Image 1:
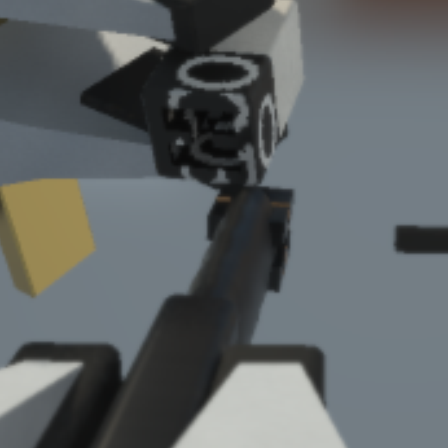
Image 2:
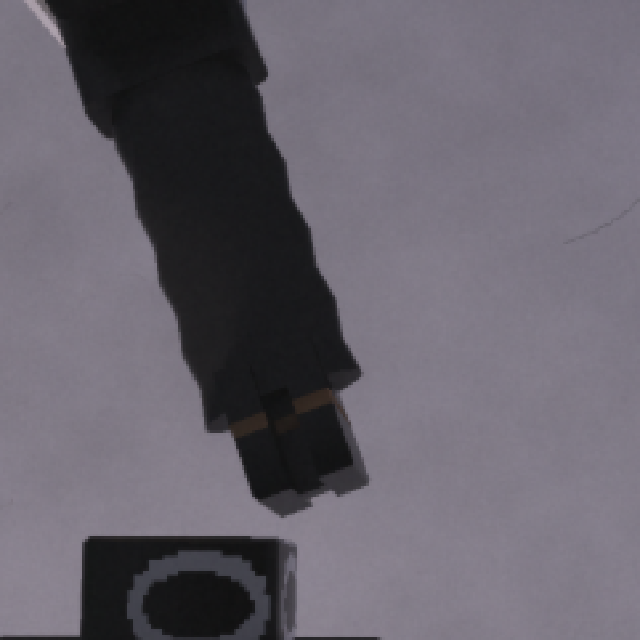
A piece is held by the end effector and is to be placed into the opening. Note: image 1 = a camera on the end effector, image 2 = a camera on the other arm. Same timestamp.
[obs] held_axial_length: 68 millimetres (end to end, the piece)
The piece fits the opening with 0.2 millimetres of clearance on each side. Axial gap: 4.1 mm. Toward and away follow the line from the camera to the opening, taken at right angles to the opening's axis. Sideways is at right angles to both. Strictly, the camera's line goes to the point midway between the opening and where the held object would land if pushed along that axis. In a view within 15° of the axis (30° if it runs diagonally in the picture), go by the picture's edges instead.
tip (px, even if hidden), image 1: (257, 217)
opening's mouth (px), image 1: (201, 139)
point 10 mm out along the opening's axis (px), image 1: (175, 191)
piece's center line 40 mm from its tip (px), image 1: (195, 386)
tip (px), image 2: (315, 492)
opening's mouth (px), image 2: (199, 539)
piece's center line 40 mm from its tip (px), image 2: (178, 91)
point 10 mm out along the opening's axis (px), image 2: (202, 408)
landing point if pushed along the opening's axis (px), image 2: (314, 542)
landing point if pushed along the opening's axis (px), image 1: (265, 196)
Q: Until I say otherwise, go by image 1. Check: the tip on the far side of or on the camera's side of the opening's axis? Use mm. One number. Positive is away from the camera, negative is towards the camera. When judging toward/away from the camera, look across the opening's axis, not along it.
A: 4
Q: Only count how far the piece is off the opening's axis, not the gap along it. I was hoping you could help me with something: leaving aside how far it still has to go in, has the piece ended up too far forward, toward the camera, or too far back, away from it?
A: back
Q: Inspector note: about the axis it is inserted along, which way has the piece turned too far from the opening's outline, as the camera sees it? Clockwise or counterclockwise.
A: clockwise
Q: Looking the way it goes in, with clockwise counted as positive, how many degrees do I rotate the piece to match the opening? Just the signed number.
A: -6
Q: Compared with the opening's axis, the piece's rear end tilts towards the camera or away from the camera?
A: towards
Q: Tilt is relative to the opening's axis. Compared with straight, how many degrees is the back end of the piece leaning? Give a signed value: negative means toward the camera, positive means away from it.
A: -22°
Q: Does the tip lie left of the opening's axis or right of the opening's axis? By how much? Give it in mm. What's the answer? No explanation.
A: right, 10 mm
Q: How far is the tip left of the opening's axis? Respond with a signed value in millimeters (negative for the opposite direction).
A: -10
